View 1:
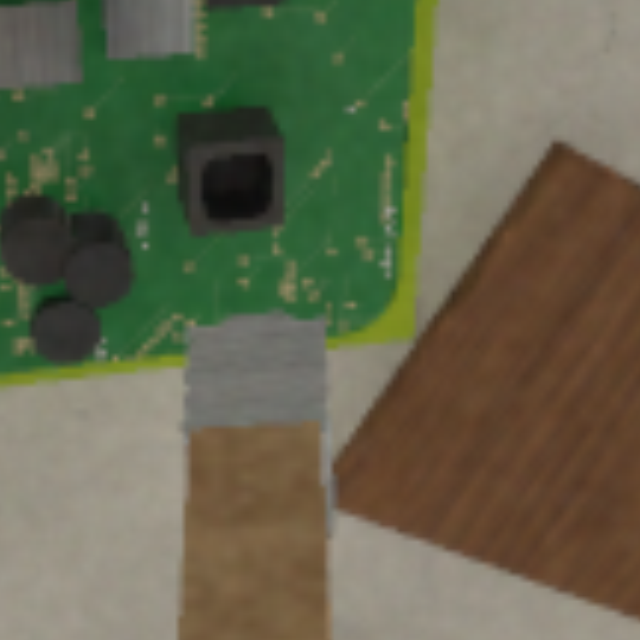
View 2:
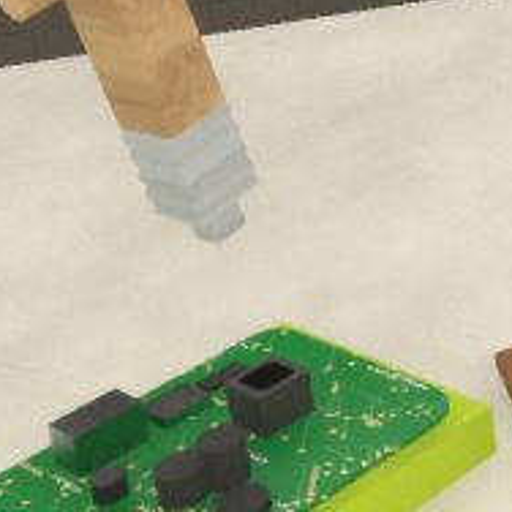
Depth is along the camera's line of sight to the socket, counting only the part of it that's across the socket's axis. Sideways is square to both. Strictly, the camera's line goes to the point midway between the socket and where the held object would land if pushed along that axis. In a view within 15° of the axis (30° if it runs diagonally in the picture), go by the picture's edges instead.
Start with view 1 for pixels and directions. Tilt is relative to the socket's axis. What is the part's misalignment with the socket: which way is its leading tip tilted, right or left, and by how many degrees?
Right, 11 degrees
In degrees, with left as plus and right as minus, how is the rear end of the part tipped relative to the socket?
+11°
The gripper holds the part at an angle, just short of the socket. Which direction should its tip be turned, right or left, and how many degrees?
Left, 11 degrees
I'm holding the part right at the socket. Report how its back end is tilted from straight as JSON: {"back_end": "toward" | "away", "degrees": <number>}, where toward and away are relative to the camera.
{"back_end": "toward", "degrees": 4}
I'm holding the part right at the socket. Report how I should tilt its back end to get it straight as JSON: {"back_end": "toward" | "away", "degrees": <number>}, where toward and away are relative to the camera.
{"back_end": "away", "degrees": 4}
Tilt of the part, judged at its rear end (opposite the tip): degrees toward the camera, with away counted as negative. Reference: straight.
4°
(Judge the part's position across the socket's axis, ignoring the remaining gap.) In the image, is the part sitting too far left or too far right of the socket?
Left
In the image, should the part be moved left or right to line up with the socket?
Right
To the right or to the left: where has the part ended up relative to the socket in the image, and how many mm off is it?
To the left, 3.1 mm
